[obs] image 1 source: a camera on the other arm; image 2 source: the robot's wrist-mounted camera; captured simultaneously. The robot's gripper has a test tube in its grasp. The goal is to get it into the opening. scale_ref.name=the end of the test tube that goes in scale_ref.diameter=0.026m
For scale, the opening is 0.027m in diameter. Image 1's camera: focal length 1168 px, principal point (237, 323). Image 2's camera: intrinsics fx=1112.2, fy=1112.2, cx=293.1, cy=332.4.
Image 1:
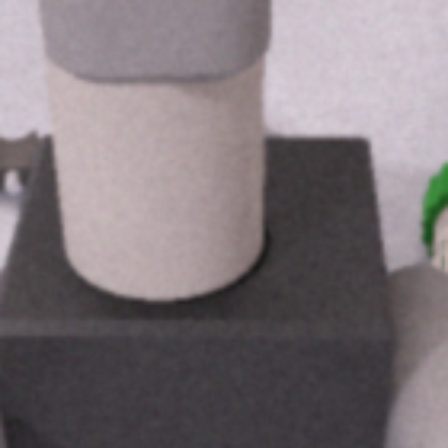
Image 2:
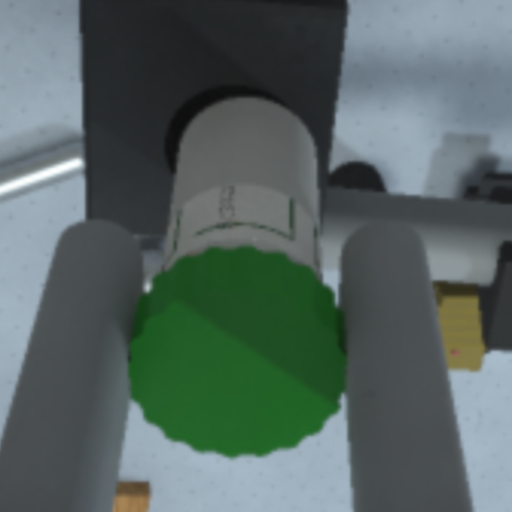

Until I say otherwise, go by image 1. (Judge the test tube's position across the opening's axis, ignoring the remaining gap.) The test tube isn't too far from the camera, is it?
No, it isn't.

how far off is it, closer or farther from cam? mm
closer, 2.3 mm

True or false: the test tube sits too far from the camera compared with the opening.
False

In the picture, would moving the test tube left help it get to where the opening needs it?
No

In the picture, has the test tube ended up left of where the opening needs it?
Yes
